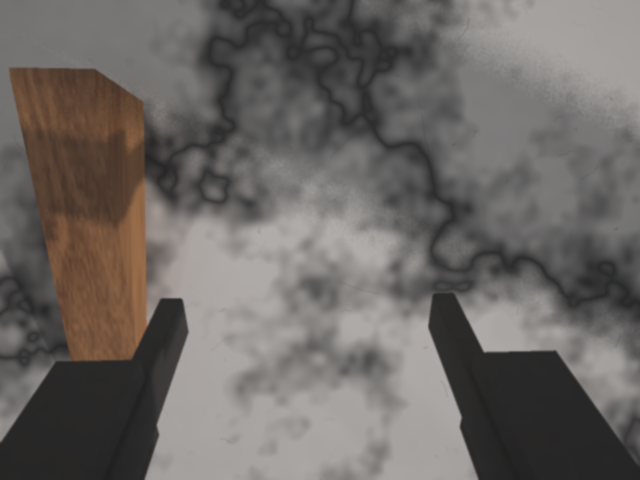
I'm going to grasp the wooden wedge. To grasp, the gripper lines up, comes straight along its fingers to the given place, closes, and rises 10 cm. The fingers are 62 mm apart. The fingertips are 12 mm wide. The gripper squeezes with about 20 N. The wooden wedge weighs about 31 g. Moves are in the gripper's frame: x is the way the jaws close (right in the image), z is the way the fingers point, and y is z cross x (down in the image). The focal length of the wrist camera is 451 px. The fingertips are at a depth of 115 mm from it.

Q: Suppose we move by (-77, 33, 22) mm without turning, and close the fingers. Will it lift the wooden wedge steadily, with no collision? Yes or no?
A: No

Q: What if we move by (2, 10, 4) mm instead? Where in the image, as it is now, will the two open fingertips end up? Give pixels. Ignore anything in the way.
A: (201, 333) and (428, 328)

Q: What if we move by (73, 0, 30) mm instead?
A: (441, 251) and (632, 248)

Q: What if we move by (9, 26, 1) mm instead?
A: (232, 387) and (449, 382)

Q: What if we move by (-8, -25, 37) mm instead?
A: (177, 170) and (383, 167)

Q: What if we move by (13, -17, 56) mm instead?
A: (253, 175) and (431, 173)
